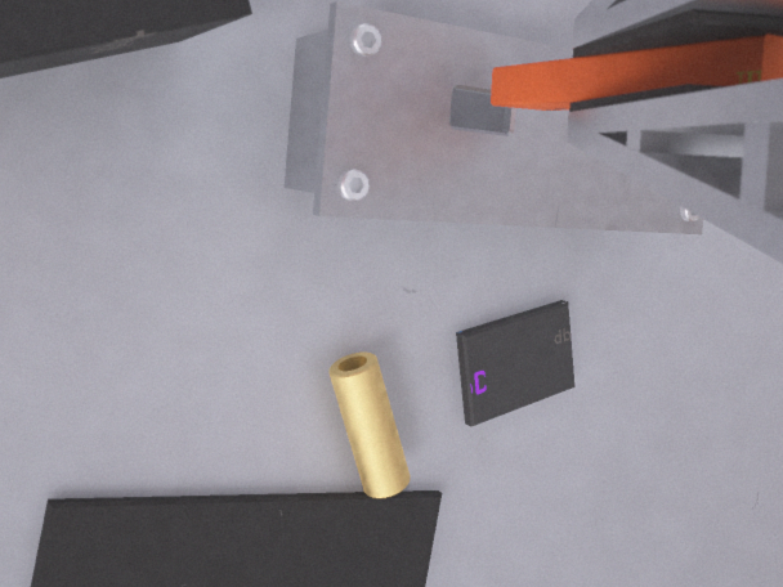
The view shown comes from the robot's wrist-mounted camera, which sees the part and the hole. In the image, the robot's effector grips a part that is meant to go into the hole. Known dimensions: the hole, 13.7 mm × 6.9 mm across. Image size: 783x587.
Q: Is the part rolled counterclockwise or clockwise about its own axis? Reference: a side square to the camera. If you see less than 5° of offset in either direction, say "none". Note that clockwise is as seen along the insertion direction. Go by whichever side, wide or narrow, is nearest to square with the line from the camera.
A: clockwise

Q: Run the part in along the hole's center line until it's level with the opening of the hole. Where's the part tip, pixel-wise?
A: (487,92)

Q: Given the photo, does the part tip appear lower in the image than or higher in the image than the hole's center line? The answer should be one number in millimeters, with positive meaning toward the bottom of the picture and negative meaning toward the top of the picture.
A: -3

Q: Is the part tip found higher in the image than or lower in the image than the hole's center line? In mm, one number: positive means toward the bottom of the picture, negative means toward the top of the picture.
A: -3

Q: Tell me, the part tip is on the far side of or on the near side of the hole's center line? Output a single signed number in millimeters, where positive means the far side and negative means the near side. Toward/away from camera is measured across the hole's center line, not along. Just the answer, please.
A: +1

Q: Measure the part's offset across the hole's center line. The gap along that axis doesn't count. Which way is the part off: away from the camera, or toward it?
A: away

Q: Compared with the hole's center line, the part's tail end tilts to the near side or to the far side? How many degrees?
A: 0°

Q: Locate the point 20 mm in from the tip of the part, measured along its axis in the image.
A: (610,82)

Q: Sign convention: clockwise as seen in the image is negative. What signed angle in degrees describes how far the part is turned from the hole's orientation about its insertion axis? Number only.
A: 2

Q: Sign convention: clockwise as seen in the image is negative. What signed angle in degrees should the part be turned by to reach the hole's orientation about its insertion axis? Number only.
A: -2

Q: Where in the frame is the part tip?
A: (522,89)

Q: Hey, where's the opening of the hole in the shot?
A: (483,111)

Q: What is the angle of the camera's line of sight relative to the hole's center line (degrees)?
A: 38
